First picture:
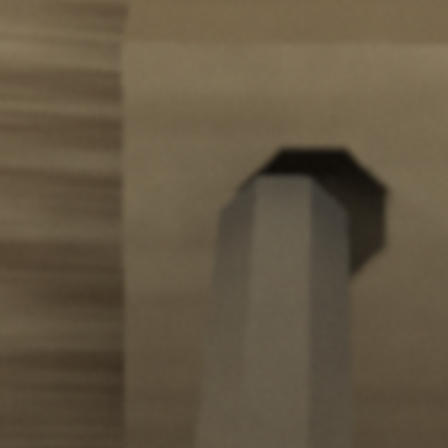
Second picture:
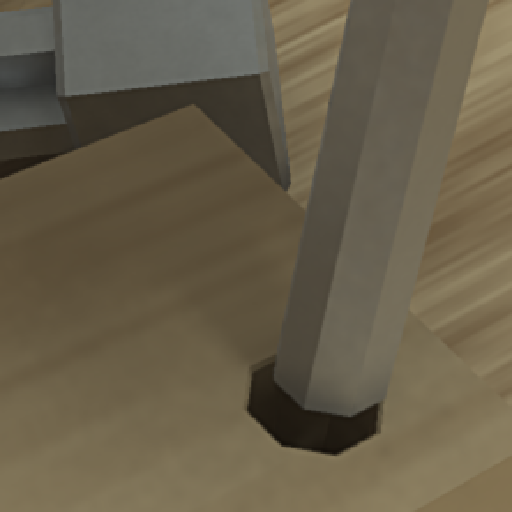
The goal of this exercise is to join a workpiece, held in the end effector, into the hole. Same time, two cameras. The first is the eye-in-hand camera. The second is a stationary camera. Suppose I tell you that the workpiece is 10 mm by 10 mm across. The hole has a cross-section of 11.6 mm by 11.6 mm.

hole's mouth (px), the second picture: (314, 399)
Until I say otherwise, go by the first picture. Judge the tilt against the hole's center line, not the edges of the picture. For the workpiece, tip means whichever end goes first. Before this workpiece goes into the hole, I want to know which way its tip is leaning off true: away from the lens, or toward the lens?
Toward the lens
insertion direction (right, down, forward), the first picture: [-0.01, -0.25, 0.97]
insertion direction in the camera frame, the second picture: [-0.27, 0.67, 0.70]
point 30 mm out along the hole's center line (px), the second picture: (378, 151)
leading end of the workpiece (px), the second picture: (331, 373)
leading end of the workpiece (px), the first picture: (283, 235)
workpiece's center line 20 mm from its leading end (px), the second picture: (370, 205)
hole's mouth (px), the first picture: (313, 218)
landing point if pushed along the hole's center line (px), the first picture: (283, 229)
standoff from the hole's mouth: 1.4 mm
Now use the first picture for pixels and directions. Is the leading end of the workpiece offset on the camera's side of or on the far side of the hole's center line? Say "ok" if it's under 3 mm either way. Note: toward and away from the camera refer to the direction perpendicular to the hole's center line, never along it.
ok
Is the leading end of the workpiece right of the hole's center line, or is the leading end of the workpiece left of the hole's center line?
left
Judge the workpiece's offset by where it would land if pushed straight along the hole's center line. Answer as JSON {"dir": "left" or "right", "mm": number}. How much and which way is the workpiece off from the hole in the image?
{"dir": "left", "mm": 2.4}
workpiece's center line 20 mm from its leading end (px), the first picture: (278, 350)
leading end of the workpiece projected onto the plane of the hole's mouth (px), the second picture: (328, 383)
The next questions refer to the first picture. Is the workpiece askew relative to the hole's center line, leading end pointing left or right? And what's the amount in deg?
right, 1.0 deg
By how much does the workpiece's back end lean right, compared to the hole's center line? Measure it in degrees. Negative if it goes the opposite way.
-1.0
